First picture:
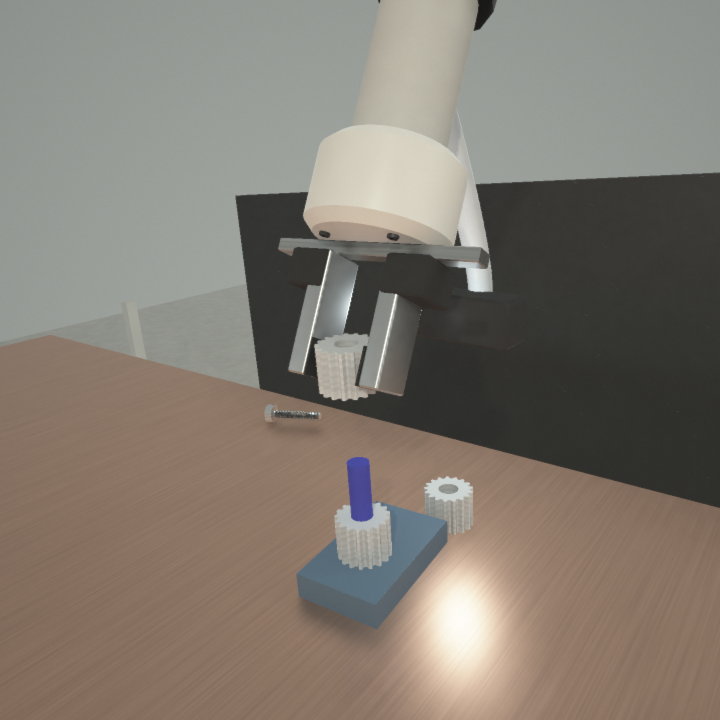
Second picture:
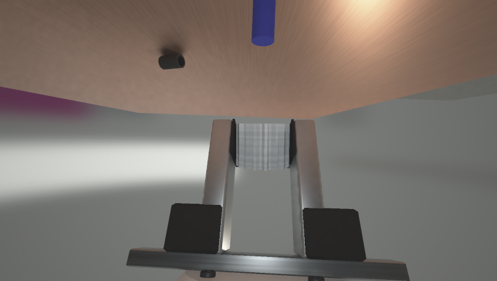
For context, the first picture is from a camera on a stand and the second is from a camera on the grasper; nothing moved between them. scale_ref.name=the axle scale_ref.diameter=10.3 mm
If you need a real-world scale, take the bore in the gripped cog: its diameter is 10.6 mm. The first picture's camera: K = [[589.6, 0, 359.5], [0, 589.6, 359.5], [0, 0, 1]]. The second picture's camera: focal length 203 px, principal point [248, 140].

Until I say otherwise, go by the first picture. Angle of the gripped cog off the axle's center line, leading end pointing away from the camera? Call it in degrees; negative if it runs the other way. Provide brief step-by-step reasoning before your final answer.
If it were straight, the gripped cog would be seen about 70° from end-on
It's seen about 67° from end-on
Its tail end leans 70 - 67 = 3° nearer to the camera, so its leading end points further from the camera
Answer: +3
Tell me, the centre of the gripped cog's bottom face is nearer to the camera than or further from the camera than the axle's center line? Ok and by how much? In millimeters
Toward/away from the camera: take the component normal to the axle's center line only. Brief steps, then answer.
The first picture: leading end at [349, 387], axle at [358, 462]
The second picture: leading end at [263, 123], axle at [262, 41]
Let g be the gap along the axis, d the offset away from the first picture's camera, and s the offset to the right in the first picture
s ≈ -1.2 mm
In the first picture it looks 31.2 mm out along the axis: 0.89 g + 0.46 d = 31.2
In the second picture it looks 35.6 mm out along the axis: 0.91 g - 0.32 d - 0.26 s = 35.6
Solving: g = 37.3 mm, d = -4.3 mm
Answer: 4.3 mm nearer
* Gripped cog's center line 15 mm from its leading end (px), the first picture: [346, 354]
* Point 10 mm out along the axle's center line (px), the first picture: [356, 441]
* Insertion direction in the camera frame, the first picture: [0.07, 0.95, 0.30]
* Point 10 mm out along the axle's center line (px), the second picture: [261, 63]
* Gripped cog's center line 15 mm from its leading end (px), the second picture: [262, 154]
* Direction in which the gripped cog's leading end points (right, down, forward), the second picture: [0.01, -1.00, -0.08]
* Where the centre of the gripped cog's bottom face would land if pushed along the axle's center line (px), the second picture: [266, 45]
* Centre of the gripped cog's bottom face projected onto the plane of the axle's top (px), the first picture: [355, 466]
